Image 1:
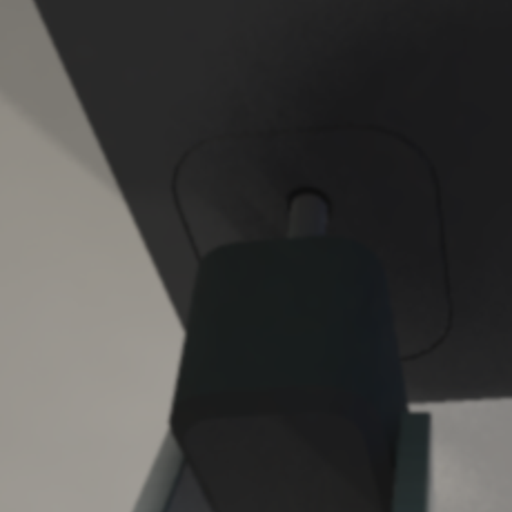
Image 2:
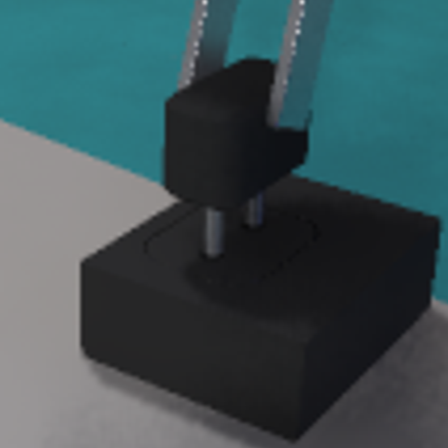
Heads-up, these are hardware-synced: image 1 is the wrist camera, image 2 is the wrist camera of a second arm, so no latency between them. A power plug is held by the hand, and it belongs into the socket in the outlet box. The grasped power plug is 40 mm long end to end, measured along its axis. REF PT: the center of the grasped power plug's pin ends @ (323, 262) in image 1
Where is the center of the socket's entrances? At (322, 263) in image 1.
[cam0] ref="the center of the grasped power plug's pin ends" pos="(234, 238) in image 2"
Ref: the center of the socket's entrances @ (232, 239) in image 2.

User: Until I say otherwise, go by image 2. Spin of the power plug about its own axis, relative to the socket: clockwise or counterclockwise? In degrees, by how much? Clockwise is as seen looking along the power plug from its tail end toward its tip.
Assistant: 0°

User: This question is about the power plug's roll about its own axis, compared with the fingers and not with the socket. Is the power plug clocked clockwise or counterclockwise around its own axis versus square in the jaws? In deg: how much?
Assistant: counterclockwise, 3°

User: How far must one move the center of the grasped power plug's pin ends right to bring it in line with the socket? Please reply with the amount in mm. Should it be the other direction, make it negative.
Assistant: 0
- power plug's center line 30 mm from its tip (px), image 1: (309, 441)
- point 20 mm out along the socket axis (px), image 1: (312, 377)
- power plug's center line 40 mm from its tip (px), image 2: (241, 84)
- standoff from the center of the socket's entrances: 0 mm
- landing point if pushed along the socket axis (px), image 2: (233, 238)
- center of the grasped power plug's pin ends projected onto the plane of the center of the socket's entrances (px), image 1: (323, 261)
